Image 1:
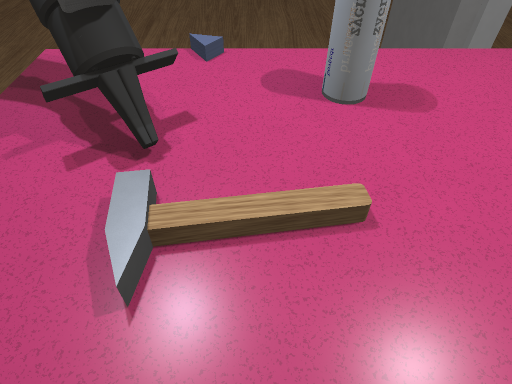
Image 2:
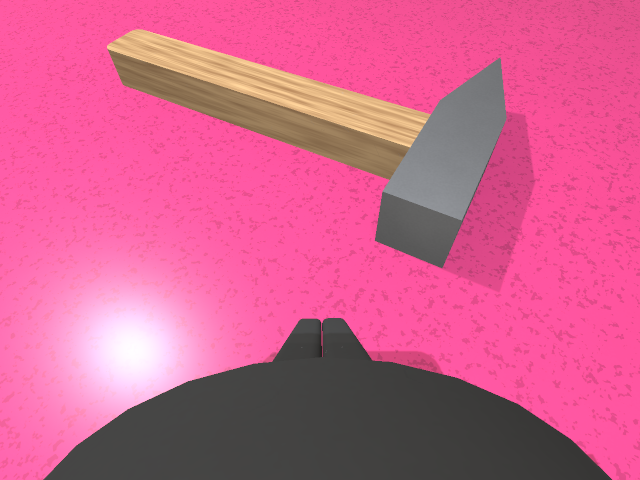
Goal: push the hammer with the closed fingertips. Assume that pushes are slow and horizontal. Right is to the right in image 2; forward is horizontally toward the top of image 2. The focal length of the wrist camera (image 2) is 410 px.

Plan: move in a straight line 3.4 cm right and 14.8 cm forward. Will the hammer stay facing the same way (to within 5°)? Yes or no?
No

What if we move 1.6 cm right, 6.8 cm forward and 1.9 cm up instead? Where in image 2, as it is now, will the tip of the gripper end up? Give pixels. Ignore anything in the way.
(365, 138)

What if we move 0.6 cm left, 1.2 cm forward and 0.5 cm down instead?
(303, 316)

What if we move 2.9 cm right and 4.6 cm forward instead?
(403, 220)
